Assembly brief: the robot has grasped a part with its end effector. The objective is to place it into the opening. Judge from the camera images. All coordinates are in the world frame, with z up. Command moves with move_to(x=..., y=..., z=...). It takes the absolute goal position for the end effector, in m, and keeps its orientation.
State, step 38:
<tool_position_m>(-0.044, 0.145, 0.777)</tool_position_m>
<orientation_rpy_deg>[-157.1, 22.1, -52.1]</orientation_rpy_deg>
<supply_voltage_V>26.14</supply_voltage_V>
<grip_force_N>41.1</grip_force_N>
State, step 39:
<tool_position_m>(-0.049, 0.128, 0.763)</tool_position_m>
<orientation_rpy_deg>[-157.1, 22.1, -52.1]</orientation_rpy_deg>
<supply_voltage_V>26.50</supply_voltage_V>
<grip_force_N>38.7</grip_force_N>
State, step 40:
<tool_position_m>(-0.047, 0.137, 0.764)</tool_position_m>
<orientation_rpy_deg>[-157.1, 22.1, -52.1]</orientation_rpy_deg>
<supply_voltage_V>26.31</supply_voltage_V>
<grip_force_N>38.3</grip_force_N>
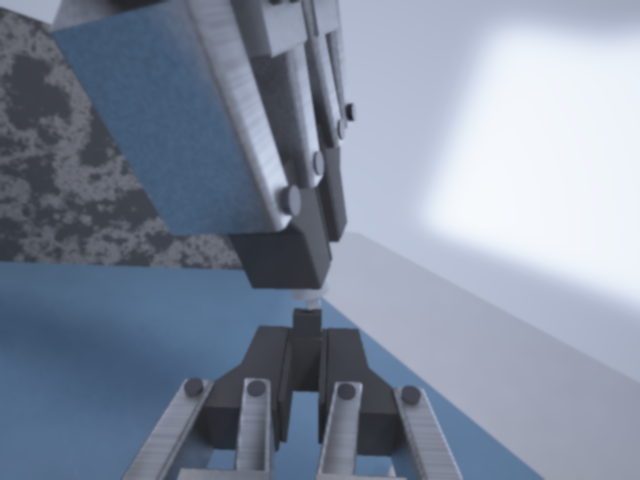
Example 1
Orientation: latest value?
[-157.1, 22.1, -52.1]

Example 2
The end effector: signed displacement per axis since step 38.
(-0.003, -0.008, -0.013)
